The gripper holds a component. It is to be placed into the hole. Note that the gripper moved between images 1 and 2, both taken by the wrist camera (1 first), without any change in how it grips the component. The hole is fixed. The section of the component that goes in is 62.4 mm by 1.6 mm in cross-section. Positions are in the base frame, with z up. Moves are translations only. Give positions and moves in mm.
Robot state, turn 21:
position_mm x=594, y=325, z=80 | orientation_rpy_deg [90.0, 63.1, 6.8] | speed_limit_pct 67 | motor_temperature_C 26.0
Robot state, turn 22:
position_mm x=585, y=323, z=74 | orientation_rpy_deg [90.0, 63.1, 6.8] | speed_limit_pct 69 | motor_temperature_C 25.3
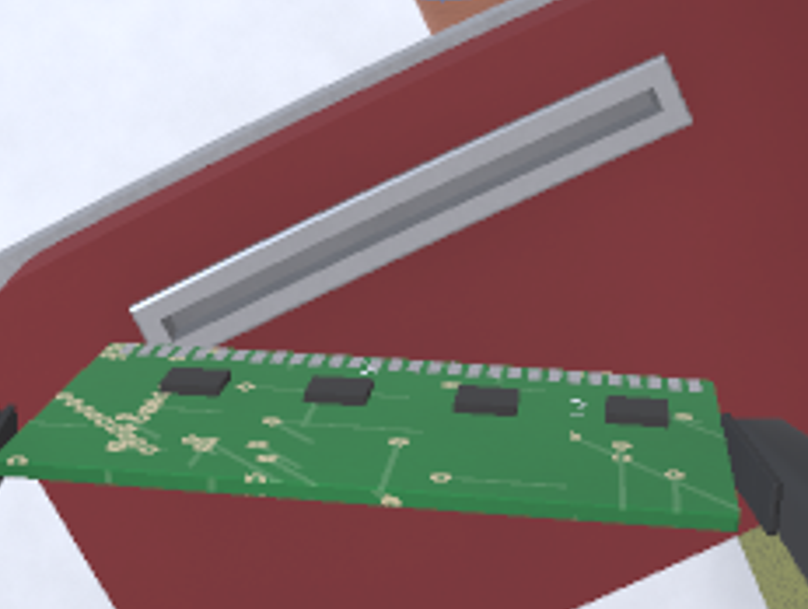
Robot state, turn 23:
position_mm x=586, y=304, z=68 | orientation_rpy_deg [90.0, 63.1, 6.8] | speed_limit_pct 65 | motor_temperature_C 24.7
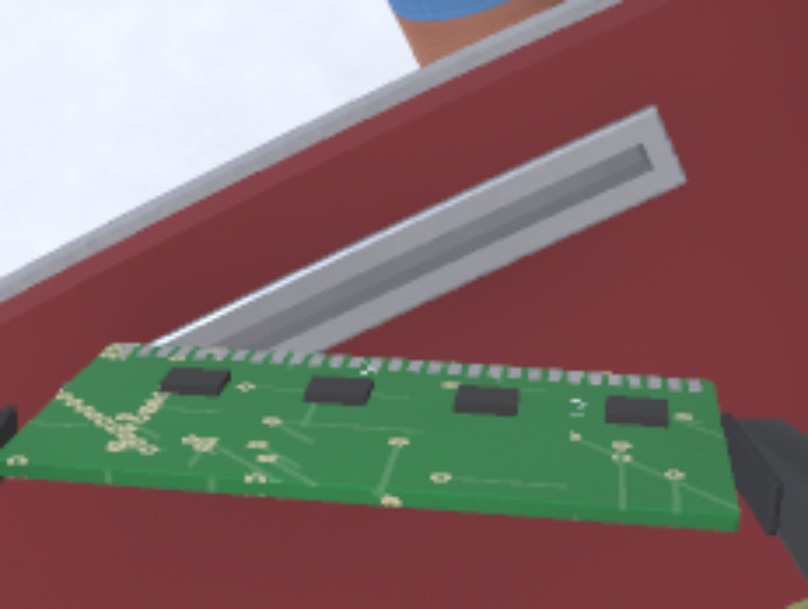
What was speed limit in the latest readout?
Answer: 65%
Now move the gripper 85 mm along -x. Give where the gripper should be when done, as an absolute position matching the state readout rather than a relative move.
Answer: x=501, y=304, z=68
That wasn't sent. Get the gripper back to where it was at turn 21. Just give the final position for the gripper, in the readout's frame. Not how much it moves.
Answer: x=594, y=325, z=80
